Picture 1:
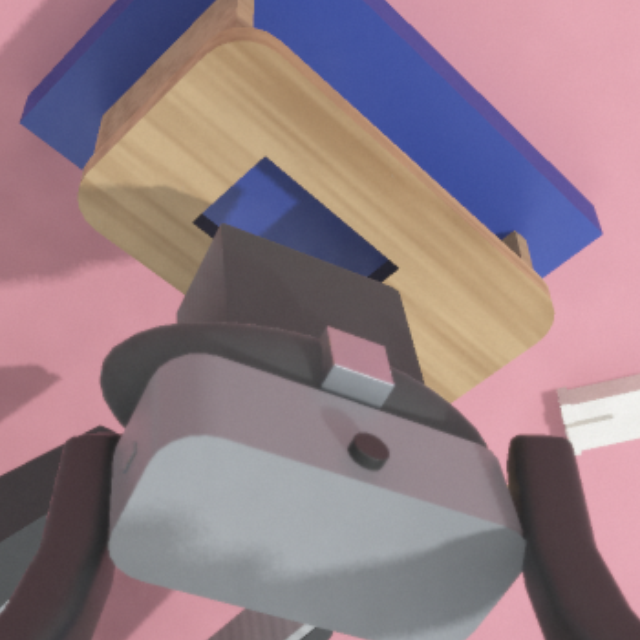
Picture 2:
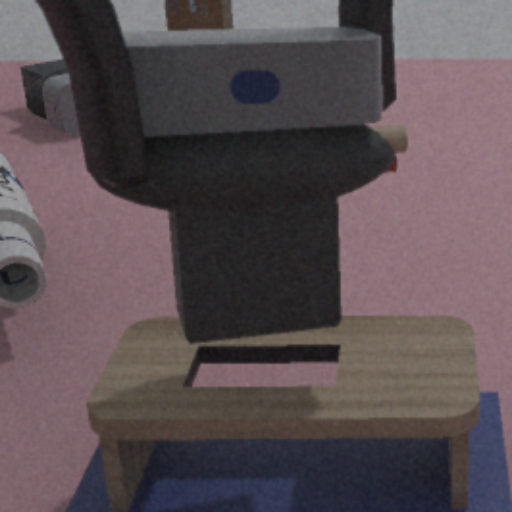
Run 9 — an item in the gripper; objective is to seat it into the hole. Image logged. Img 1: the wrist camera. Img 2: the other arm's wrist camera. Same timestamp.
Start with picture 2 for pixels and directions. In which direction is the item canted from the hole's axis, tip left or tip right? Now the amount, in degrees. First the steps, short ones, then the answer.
Tip at (258,321)
50 mm back along its center line: (242,40)
If it were straight, that would be at (236,46)
The difference has a component of 6.7 px right
At about 6.23 px/mm, that's 6.7 / 6.23 = 1.1 mm
Its rear end leans asin(1.1 / 50) = 1° that way, so its tip points left
Final answer: left, 1°
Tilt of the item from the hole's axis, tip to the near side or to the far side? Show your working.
If it were straight, the item would be seen about 63° from end-on
It's seen about 69° from end-on
Its rear end leans 69 - 63 = 6° to the far side, so its tip points to the near side
Final answer: near side
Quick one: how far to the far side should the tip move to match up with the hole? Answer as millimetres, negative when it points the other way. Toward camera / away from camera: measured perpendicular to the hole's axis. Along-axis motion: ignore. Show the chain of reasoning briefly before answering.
Picture 2: tip at (258,321), hole at (264,365)
Picture 1: tip at (287,296), hole at (297,245)
Let g be the gap along the axis, d the offset away from picture 2's camera, and s the offset to the right in picture 2
s ≈ -0.4 mm
In picture 2 it looks 8.1 mm out along the axis: 0.87 g + 0.5 d = 8.1
In picture 1 it looks 7.1 mm out along the axis: 0.58 g - 0.67 d + 0.46 s = 7.1
Solving: g = 10.4 mm, d = -1.9 mm
Final answer: +1.9
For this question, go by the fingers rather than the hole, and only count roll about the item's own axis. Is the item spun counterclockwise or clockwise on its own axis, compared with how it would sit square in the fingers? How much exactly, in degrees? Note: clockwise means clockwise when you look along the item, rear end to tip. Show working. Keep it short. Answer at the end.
Across its tip, its midline runs from (185,329) to (328,312)
Square in the fingers, that would run from (197,340) to (314,303)
So it's rolled about 26° clockwise
Final answer: clockwise, 26°
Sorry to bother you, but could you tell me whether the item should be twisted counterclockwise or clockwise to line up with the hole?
Clockwise
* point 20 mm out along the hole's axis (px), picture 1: (298,332)
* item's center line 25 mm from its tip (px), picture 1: (303,405)
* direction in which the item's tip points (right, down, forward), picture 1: [-0.10, -0.60, 0.79]
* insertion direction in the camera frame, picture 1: [-0.02, -0.67, 0.75]
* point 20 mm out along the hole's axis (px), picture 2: (256,268)
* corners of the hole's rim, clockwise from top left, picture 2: (198,345), (340,344), (334,386), (182,387)
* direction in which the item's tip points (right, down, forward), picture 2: [-0.01, 0.94, 0.34]
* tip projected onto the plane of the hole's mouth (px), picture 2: (262,370)
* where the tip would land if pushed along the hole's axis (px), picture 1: (287,253)
